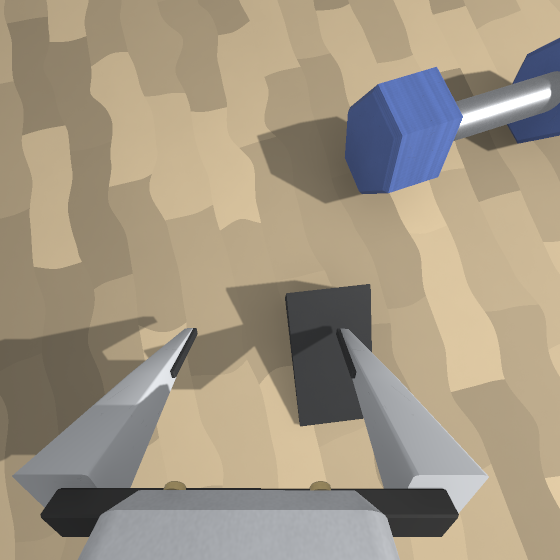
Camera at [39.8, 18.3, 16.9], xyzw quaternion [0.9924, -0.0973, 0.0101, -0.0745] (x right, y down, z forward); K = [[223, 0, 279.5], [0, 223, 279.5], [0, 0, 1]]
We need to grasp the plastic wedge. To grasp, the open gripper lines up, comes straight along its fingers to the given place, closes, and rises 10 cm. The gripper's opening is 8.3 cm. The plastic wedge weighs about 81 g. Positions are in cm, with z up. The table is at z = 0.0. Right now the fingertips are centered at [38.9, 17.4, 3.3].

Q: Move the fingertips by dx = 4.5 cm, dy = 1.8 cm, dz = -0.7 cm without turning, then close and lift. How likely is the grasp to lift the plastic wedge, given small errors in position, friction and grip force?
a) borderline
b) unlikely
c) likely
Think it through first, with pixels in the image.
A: Open fingertips: [266, 288] and [394, 289]
Their height above the table: 2.5 cm
Way in: clear.
The fingers overlap it by 1.3 cm from their tips.
Width at the pads: 5.1 cm
Once gripped, the pads press on it head-on.
Weight: about 81 g
Center of mass: [327, 338]
The pads can hold that.
Answer: c

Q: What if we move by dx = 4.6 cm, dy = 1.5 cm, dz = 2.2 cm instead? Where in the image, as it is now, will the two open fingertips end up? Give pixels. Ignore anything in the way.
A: [267, 286] and [426, 287]

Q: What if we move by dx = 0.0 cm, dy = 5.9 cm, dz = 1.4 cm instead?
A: [174, 230] and [318, 231]
